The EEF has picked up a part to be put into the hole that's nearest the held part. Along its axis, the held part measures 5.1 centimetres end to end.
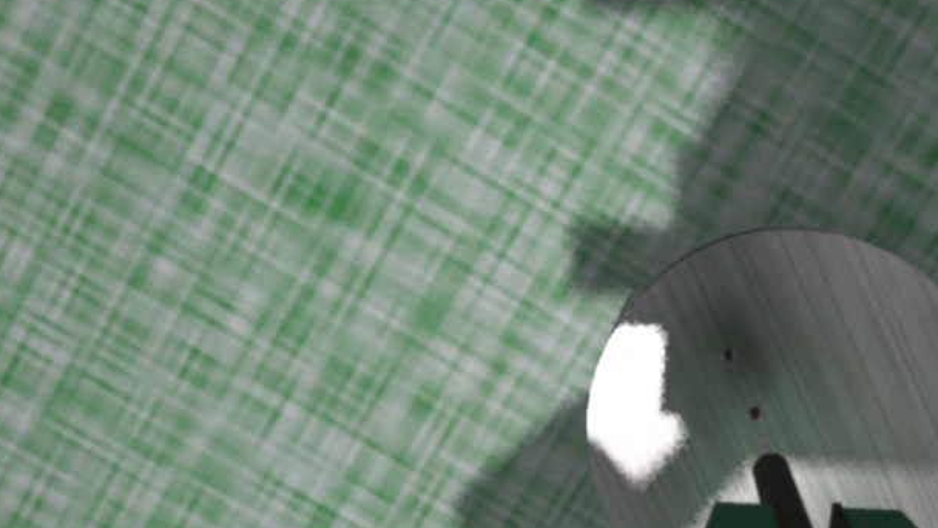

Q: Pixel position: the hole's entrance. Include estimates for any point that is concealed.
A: [755, 412]
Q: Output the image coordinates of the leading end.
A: [759, 433]
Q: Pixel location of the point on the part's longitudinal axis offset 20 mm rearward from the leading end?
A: [776, 486]
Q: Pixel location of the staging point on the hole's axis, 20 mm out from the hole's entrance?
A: [766, 460]
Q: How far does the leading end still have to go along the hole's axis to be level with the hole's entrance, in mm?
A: 5 mm
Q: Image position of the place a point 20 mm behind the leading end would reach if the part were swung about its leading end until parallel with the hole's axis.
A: [772, 488]
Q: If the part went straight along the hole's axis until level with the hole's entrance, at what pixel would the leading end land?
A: [756, 423]
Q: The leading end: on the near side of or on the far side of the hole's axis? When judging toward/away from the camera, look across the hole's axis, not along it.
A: far side
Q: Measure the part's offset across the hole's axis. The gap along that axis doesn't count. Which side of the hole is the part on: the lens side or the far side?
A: the far side
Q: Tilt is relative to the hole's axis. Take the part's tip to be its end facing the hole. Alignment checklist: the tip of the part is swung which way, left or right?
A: left
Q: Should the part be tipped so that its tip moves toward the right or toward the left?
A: Its tip should move toward the right.
